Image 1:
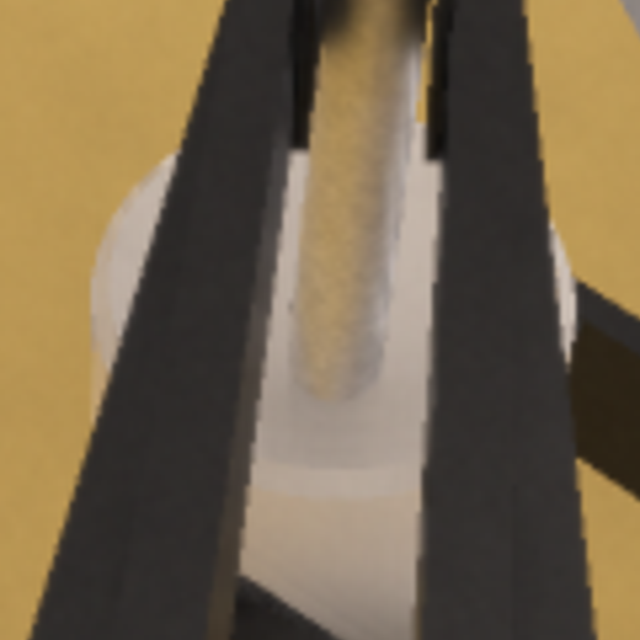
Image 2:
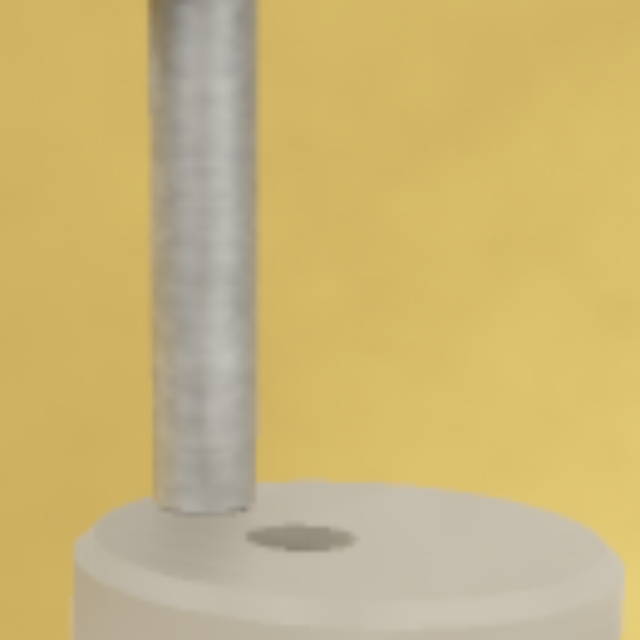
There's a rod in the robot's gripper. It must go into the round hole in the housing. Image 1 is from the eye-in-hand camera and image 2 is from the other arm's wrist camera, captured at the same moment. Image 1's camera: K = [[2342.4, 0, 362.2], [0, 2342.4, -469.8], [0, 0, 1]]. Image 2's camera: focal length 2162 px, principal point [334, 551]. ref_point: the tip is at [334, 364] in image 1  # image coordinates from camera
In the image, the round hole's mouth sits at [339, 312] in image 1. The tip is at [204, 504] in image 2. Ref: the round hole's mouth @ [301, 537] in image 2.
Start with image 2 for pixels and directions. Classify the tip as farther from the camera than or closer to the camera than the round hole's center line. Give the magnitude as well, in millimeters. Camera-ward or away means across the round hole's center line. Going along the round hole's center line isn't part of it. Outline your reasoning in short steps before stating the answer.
Image 2: tip at [204, 504], round hole at [301, 537]
Image 1: tip at [334, 364], round hole at [339, 312]
Let g be the gap along the axis, d the offset away from image 2's camera, and s the offset to the right in image 2
s ≈ -6.0 mm
In image 2 it looks 1.8 mm out along the axis: 0.97 g + 0.23 d + 0.01 s = 1.8
In image 1 it looks -0.1 mm across the axis (right is positive): -0.97 d + 0.26 s = -0.1
Solving: g = 2.3 mm, d = -1.5 mm
=> Closer, 1.5 mm
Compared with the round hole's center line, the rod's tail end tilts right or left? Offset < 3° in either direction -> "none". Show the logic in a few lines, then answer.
Tip at [204, 504]
20 mm back along its center line: [204, 174]
If it were straight, that would be at [212, 173]
The difference has a component of 7.8 px left
At about 17.05 px/mm, that's 7.8 / 17.05 = 0.5 mm
Its tail end leans asin(0.5 / 20) = 1° that way, so its tip points right
=> none
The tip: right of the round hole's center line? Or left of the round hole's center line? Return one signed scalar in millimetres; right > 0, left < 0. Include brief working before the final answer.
Tip at [204, 504], round hole at [301, 537]
Gap along the axis ≈ 2.3 mm
Pushed straight in, it lands at [204, 540]
Its miss has a component of 97.5 px left
Scale that way ≈ 16.2 px/mm
Offset = 97.5 / 16.2 = 6.0 mm
=> -6.0
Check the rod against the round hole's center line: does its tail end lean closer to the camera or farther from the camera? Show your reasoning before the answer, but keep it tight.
If it were straight, the rod would be seen about 77° from end-on
It's seen about 75° from end-on
Its tail end leans 77 - 75 = 2° closer to the camera, so its tip points farther from the camera
=> Closer
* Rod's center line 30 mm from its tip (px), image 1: [370, 51]
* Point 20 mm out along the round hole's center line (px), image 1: [351, 108]
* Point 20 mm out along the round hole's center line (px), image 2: [312, 213]
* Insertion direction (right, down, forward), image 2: [-0.04, 0.97, 0.24]
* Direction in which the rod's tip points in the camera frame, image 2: [-0.01, 0.96, 0.28]
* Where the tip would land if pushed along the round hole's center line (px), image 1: [333, 386]
